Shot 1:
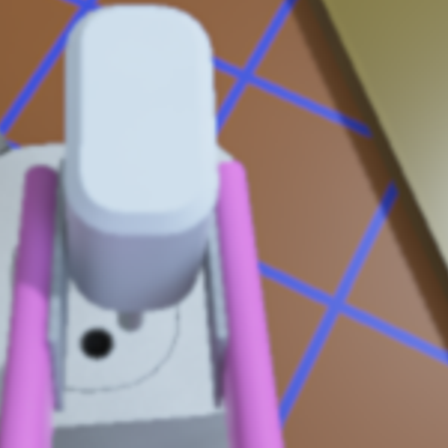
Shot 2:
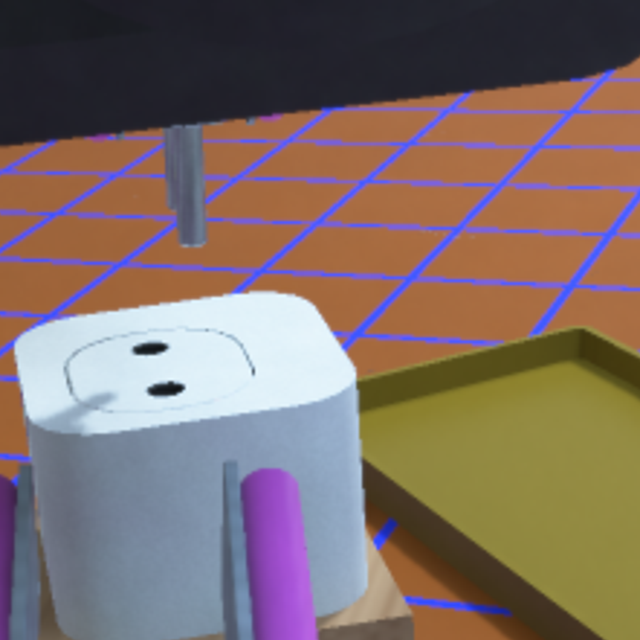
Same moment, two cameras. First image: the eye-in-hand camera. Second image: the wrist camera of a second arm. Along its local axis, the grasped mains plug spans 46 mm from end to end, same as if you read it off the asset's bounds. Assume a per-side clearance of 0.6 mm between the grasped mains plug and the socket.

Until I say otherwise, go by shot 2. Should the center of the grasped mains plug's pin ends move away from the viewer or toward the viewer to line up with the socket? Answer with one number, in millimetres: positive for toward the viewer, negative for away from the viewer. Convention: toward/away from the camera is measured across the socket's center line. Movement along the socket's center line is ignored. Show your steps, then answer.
Shot 2: tip at [187, 226], socket at [157, 368]
Shot 1: tip at [129, 263], socket at [93, 293]
Let g be the gap along the axis, d the offset away from shot 2's camera, and s the offset to the right in shot 2
s ≈ 6.8 mm
In shot 2 it looks 20.7 mm out along the axis: 0.94 g + 0.35 d = 20.7
In shot 1 it looks 4.0 mm out along the axis: 0.38 g + 0.91 d - 0.14 s = 4.0
Solving: g = 23.7 mm, d = -4.4 mm
Answer: -4.4

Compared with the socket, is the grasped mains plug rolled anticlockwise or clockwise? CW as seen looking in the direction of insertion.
Clockwise
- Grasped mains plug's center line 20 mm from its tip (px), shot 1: [133, 206]
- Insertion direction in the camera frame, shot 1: [-0.03, 0.42, 0.91]
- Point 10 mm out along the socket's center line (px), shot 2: [151, 308]
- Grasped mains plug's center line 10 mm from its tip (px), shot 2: [183, 160]
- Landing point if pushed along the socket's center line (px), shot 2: [201, 374]
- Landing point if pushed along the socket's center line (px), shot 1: [131, 317]

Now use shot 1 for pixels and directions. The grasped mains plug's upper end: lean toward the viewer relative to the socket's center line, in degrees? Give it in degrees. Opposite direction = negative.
0

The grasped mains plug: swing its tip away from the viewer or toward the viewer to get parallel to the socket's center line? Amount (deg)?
0°
